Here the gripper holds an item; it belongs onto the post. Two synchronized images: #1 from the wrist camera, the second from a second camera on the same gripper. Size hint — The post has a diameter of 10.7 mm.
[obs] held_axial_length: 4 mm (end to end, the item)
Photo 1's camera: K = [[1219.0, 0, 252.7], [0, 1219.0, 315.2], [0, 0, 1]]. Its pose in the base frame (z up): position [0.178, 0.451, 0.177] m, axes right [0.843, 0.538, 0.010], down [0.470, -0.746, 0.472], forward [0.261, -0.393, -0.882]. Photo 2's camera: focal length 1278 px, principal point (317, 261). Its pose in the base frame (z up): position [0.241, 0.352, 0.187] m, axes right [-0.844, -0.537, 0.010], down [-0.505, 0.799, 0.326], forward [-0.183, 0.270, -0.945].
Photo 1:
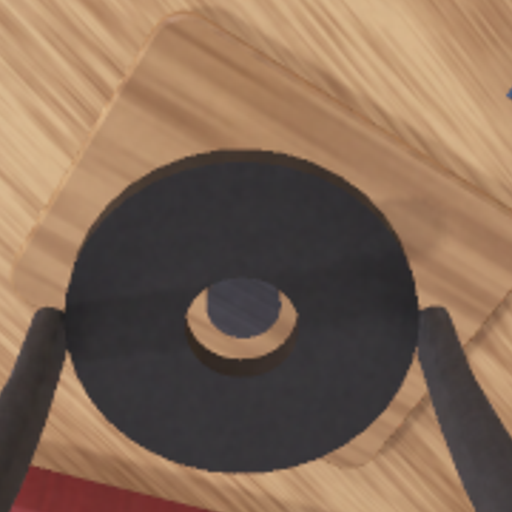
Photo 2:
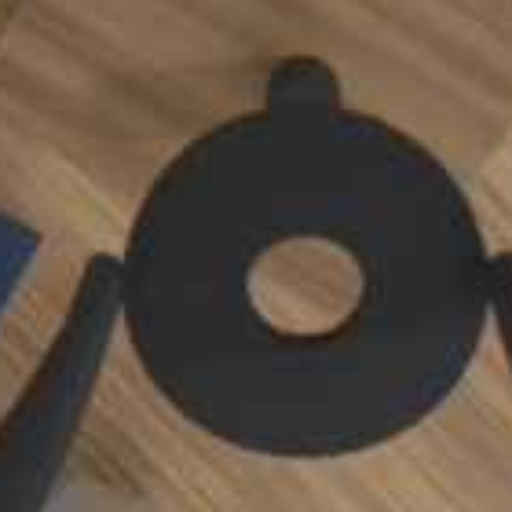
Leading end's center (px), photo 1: (241, 311)
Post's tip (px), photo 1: (243, 305)
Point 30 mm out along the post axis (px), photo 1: (244, 422)
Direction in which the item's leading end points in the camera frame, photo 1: [-0.01, -0.47, 0.88]
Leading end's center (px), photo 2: (305, 280)
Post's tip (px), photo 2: (303, 123)
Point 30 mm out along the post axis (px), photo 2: (303, 186)
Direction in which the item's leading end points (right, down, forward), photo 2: [-0.01, -0.32, 0.95]
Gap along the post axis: 25.1 mm
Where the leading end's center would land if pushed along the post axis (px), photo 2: (305, 215)
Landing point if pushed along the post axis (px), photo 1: (241, 224)

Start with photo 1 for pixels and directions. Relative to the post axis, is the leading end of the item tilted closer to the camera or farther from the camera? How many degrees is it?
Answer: 0 degrees

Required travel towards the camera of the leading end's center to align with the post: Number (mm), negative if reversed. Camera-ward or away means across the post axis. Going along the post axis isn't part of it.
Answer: -12.5

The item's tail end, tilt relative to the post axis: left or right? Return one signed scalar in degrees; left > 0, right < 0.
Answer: 0

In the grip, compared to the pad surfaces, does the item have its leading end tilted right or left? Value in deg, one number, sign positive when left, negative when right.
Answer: 0
